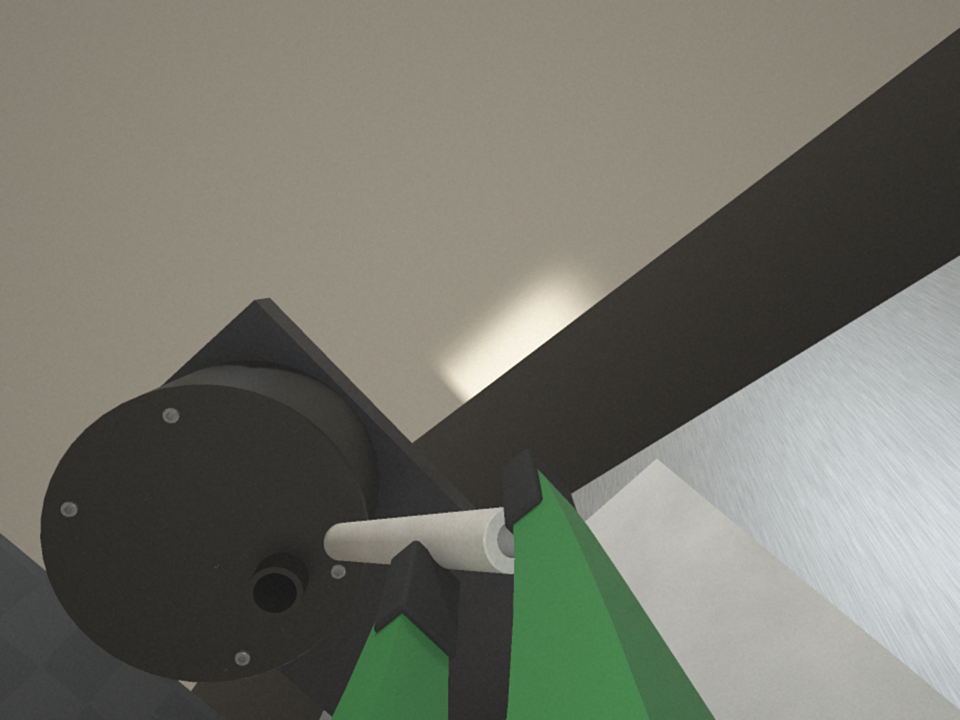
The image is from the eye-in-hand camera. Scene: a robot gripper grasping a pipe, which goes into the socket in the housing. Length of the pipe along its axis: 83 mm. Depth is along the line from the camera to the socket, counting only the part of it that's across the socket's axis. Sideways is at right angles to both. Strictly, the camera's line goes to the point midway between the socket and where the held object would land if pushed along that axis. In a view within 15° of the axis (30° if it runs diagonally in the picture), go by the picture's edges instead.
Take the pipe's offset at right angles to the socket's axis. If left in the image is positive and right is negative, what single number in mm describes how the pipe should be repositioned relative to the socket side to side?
+11.9 mm

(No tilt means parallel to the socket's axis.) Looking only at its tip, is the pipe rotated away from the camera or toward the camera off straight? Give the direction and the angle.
Away from the camera, 31°

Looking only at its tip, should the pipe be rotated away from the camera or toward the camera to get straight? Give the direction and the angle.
Toward the camera, 31°

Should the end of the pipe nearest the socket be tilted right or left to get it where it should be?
right

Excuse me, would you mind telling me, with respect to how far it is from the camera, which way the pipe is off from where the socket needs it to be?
Too near the camera

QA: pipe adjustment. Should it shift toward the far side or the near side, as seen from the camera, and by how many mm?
Far side, 23.3 mm

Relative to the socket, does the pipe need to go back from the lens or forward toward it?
Back from the lens, 23.3 mm.
